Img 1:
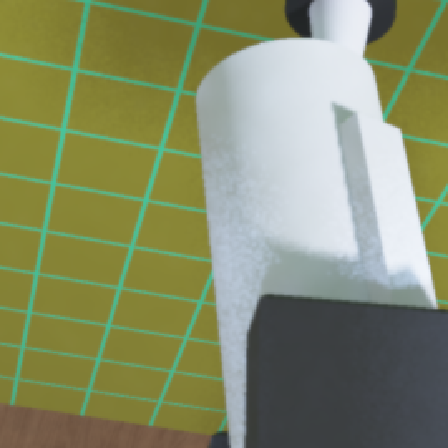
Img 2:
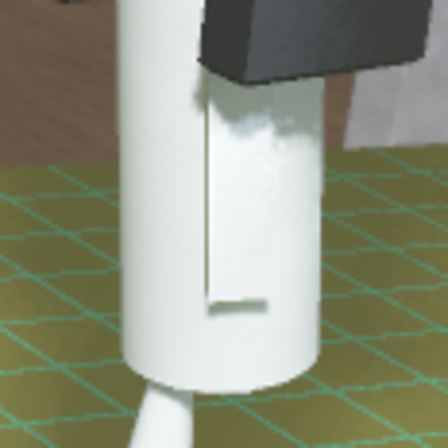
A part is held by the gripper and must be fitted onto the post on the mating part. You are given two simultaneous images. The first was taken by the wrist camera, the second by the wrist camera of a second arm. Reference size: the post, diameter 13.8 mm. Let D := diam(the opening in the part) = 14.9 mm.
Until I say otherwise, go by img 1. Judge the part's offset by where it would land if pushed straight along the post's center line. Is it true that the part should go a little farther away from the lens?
Yes
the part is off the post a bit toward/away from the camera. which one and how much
toward, 1 mm
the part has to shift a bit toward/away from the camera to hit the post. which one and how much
away, 1 mm
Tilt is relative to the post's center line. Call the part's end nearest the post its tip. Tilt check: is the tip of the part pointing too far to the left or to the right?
left
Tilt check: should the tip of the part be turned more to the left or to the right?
right
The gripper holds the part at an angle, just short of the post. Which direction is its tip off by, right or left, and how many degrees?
Left, 10 degrees
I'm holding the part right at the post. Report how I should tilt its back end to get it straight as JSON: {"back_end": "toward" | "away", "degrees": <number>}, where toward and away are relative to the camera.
{"back_end": "toward", "degrees": 2}
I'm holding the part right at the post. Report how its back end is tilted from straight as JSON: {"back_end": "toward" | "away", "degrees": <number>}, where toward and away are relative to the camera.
{"back_end": "away", "degrees": 2}
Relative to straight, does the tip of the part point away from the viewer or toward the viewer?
toward
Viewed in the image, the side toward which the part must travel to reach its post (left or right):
Right
